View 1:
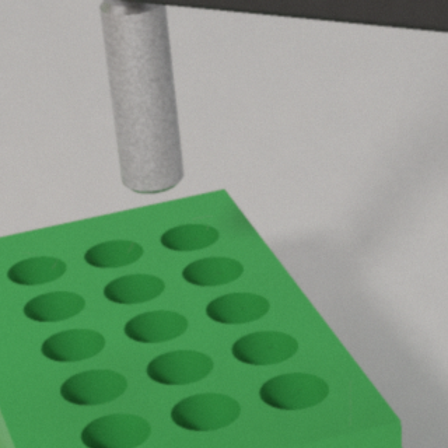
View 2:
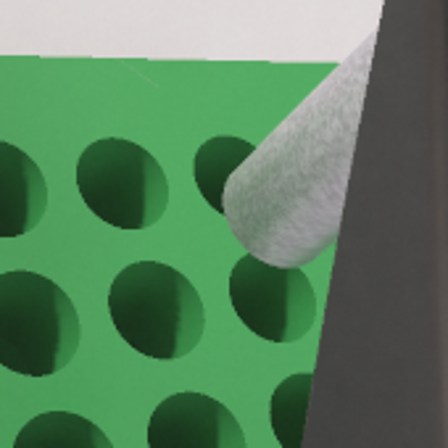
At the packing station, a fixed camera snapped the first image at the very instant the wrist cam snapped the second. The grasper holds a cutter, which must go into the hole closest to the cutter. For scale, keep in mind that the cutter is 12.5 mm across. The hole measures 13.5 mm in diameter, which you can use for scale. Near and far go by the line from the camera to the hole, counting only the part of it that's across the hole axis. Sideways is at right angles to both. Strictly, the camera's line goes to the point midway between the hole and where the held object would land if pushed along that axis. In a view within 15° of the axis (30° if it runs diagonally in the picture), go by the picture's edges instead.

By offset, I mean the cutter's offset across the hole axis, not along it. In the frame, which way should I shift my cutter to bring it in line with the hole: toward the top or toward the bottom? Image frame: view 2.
top
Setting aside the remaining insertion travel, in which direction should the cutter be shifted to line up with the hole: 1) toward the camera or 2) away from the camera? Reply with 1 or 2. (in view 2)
2
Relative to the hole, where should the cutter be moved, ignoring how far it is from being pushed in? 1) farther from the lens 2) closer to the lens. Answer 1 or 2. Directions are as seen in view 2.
1
